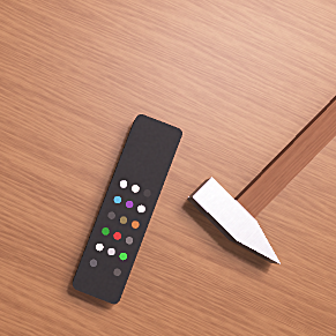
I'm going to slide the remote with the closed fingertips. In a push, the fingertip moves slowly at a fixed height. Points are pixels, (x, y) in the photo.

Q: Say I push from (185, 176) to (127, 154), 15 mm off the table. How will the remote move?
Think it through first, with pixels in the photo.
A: In the photo, it goes mostly left.
The center of mass is at (126, 208).
The push's line passes above the center of mass.
Pushing left, above the center of mass, turns it counterclockwise.
Answer: It slides, and turns counterclockwise by about 25° (seen from above).
